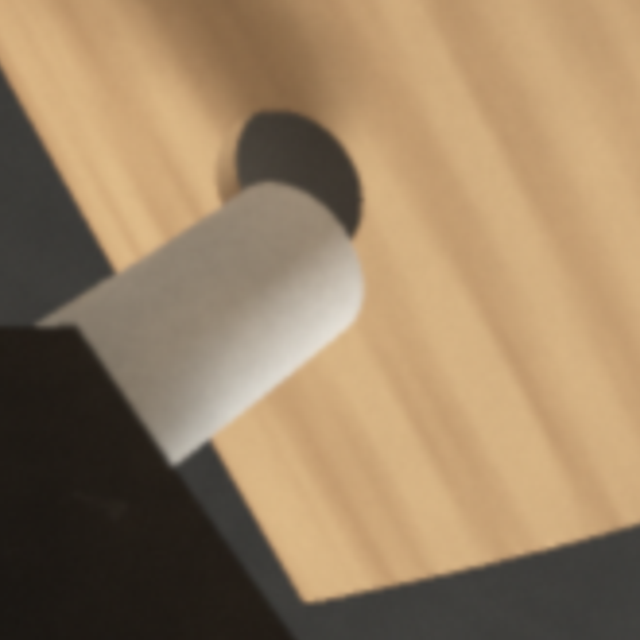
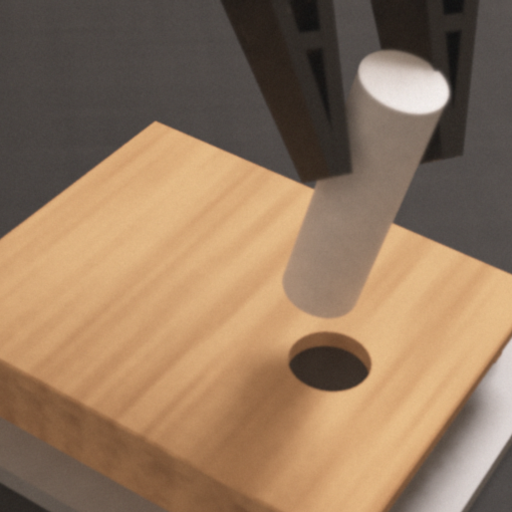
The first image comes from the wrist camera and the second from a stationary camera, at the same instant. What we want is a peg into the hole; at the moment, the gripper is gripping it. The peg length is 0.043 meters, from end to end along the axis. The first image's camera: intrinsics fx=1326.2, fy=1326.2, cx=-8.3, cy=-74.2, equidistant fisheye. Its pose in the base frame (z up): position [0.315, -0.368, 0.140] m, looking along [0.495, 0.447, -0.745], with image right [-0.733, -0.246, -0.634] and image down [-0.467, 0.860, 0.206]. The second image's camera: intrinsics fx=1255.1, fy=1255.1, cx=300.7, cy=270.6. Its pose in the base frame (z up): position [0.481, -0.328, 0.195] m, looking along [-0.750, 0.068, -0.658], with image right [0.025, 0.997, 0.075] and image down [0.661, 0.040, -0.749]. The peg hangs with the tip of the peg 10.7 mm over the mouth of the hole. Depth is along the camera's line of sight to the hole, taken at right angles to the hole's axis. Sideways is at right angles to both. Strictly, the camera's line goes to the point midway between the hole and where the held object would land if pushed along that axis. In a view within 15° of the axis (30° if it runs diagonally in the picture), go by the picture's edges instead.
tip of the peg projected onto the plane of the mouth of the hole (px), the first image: (354, 205)
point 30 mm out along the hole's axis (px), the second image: (348, 216)
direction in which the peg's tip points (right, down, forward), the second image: [-0.25, 0.65, 0.72]
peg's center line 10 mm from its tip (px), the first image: (202, 327)
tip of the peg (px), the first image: (292, 260)
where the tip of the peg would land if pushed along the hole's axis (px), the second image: (314, 335)
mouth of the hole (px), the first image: (287, 189)
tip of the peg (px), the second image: (320, 287)

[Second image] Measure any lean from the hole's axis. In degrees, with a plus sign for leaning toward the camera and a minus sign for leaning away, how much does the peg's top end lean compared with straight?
+6°

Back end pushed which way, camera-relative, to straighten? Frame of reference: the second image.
Away from the camera.

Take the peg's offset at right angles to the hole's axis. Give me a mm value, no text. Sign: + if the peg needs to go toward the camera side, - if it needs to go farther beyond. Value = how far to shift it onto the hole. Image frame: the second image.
5.3

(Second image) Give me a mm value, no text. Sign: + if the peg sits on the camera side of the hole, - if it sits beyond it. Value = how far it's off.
-5.3
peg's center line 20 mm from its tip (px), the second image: (355, 201)

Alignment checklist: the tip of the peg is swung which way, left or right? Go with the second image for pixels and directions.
left

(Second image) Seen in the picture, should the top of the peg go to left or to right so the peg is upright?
left
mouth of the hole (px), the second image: (329, 360)

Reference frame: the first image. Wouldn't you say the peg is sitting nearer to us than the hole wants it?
Yes
